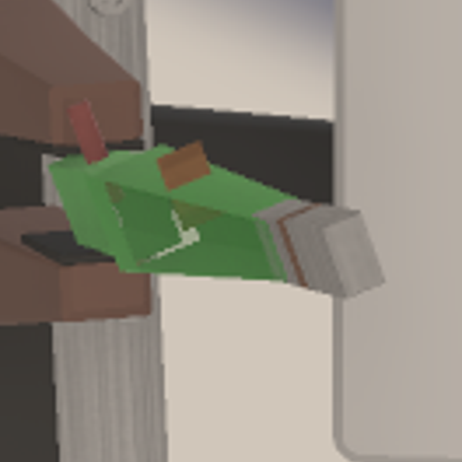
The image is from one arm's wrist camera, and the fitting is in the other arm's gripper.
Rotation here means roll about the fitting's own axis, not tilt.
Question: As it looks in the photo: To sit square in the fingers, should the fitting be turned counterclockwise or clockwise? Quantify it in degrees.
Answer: 18° clockwise
